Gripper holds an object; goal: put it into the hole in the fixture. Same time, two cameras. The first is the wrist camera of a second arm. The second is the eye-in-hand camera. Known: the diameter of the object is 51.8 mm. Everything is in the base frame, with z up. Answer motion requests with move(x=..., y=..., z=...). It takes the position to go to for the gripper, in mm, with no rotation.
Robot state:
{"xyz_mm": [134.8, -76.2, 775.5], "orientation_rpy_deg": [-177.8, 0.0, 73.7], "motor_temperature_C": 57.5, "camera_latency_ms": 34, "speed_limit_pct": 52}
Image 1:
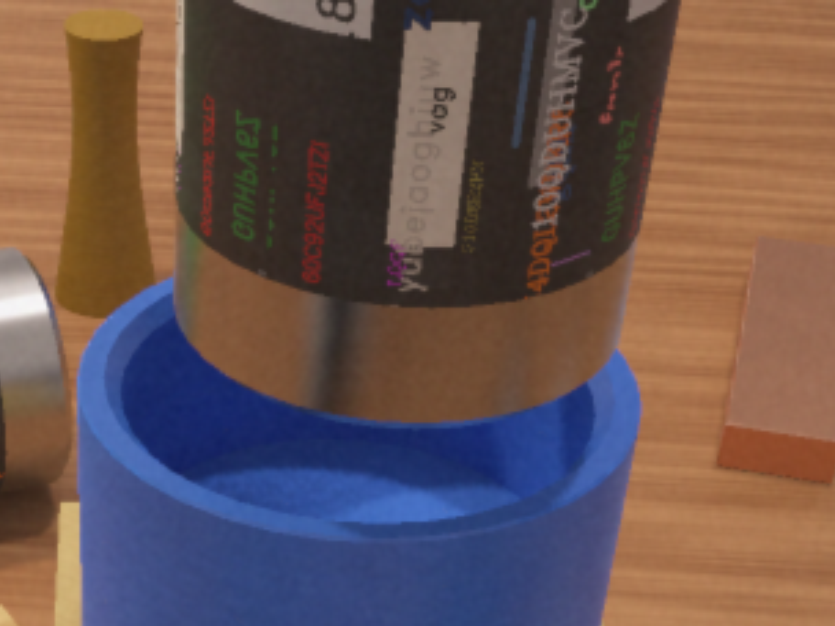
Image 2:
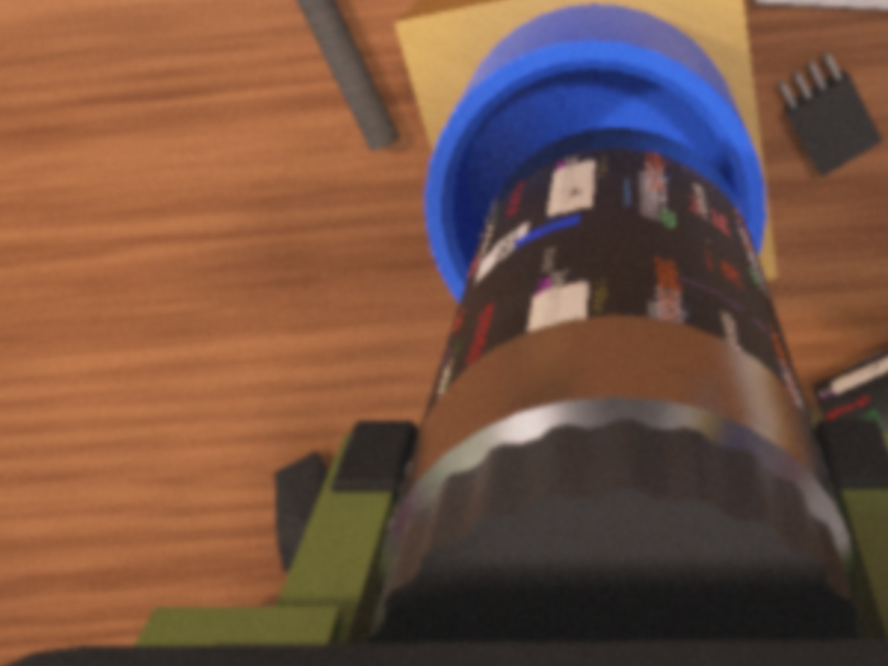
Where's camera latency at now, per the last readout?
34 ms
